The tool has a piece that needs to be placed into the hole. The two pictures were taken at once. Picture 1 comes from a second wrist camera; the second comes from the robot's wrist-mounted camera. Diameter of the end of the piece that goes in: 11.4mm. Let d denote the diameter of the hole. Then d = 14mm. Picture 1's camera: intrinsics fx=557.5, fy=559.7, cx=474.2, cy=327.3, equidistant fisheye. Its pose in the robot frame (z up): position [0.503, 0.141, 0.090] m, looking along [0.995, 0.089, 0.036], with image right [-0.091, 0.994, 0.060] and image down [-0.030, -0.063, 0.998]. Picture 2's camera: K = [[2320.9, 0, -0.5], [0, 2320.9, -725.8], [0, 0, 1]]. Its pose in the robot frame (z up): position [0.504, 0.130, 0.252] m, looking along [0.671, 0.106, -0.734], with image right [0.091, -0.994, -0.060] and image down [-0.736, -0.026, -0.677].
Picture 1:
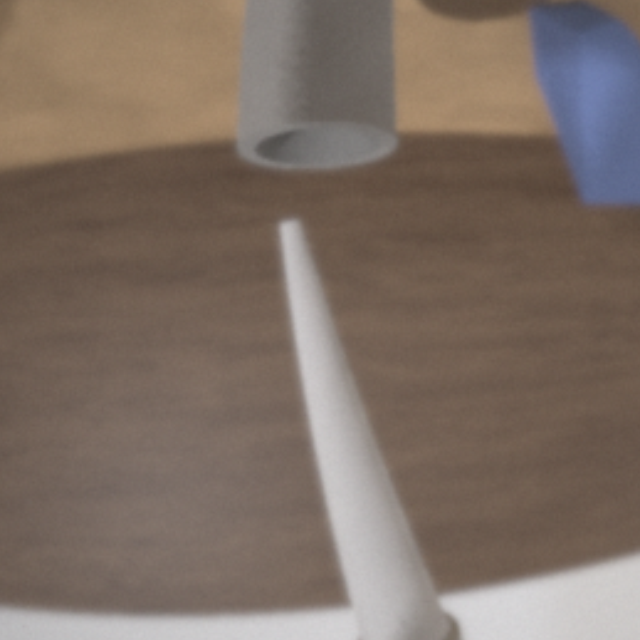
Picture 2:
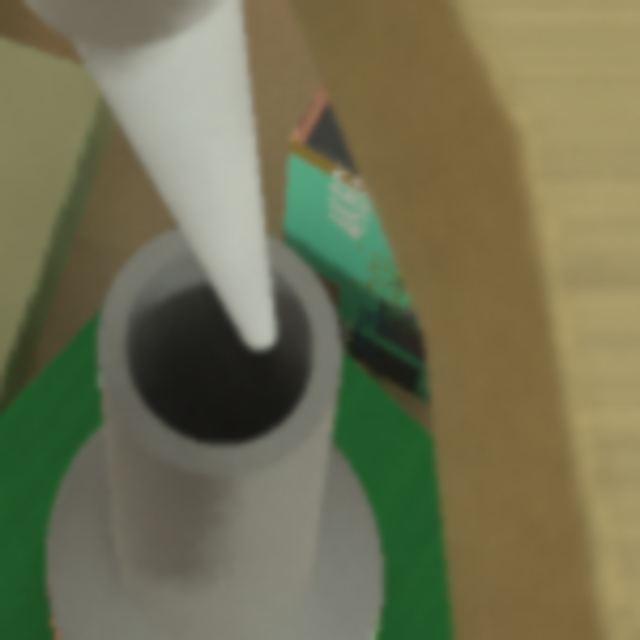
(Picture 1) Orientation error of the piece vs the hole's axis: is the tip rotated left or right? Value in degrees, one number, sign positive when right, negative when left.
-10
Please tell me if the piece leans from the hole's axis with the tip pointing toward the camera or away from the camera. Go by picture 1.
Toward
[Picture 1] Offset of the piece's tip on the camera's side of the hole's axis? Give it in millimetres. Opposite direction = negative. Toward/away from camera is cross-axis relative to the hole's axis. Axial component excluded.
1.1
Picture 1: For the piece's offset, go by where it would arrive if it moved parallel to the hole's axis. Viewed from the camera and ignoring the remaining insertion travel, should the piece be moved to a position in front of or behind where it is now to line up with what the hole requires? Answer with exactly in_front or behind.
behind
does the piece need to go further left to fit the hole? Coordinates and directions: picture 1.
no
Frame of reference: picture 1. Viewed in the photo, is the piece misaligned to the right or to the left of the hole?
Left
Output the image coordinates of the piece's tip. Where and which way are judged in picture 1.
(290, 222)
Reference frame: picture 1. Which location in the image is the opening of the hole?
(317, 148)
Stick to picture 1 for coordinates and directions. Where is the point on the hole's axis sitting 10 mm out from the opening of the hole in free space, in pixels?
(319, 237)
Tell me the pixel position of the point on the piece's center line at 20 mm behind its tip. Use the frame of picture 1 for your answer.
(333, 404)
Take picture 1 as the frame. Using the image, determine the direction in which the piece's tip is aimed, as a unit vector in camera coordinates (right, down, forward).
[-0.21, -0.97, -0.13]
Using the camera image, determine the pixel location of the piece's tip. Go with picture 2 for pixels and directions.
(259, 332)
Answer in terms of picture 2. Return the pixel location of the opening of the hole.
(219, 344)
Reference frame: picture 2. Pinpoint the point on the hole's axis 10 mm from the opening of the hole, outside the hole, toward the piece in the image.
(220, 296)
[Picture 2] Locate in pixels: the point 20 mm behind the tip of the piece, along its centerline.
(216, 199)
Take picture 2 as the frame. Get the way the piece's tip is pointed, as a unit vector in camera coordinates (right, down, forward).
[0.21, 0.73, 0.65]
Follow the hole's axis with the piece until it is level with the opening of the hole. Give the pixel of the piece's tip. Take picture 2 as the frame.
(256, 371)
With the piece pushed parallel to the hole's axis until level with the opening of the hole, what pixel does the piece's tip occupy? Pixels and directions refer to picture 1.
(289, 146)
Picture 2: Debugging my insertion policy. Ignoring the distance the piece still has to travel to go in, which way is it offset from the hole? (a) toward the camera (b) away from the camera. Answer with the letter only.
a
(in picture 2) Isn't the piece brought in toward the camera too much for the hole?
Yes
